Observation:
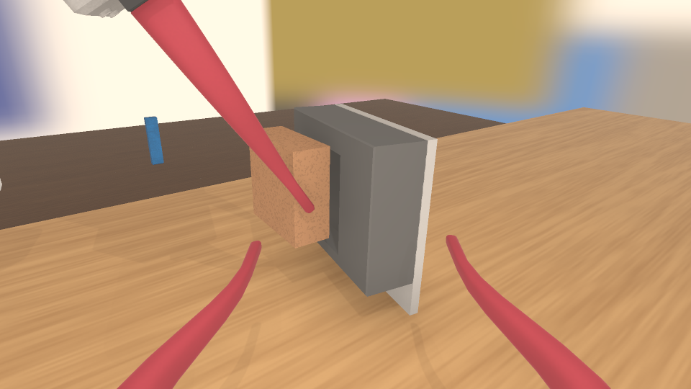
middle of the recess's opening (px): (317, 189)
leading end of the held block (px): (304, 179)
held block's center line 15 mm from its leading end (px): (281, 184)
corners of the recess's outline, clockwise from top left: (298, 130), (340, 155), (338, 255), (300, 215)
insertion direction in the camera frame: [0.89, -0.16, 0.44]
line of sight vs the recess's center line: 68.3°
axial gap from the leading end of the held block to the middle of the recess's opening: 5.6 mm
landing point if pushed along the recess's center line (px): (313, 178)
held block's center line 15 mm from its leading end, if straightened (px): (279, 183)
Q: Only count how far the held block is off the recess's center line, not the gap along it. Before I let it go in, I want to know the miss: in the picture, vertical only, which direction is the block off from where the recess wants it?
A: Up
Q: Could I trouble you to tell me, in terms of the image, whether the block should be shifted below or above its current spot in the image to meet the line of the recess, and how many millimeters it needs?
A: Below, 6.7 mm
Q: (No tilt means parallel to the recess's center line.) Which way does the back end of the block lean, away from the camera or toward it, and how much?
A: Toward the camera, 7.8 degrees.
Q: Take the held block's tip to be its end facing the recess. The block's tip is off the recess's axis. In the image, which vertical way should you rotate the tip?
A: Down
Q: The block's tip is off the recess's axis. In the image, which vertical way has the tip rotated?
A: Up
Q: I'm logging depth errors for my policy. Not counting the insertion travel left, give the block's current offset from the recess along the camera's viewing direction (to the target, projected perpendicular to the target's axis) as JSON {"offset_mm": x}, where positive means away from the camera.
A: {"offset_mm": 3.7}
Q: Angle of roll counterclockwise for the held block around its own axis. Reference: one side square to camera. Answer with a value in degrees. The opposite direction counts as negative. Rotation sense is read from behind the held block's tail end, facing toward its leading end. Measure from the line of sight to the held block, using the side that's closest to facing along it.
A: -22.7
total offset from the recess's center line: 7.6 mm
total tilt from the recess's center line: 8.5°
